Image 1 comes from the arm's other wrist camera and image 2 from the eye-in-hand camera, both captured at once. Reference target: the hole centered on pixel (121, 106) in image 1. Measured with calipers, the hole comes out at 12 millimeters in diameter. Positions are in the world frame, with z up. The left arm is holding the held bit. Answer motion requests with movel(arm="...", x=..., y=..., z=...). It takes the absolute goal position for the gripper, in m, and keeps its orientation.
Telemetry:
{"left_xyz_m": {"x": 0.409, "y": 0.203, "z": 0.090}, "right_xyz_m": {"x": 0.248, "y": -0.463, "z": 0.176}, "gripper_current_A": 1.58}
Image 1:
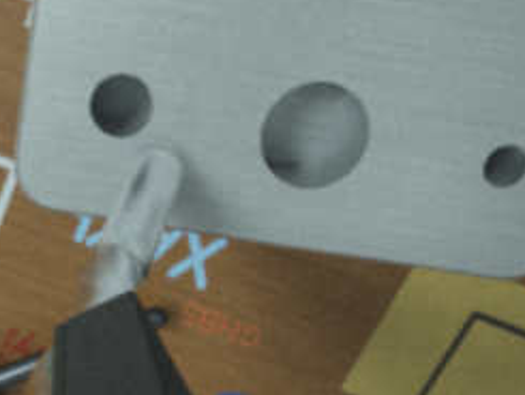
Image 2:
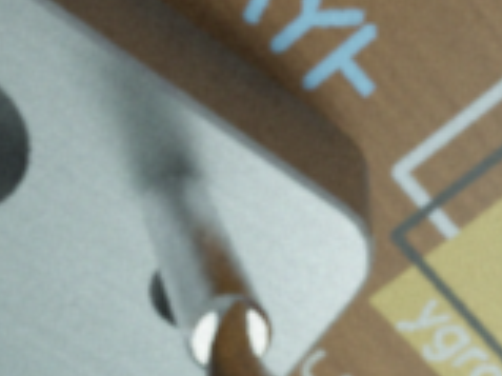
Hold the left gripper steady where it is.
movel(arm="left", x=0.409, y=0.203, z=0.090)
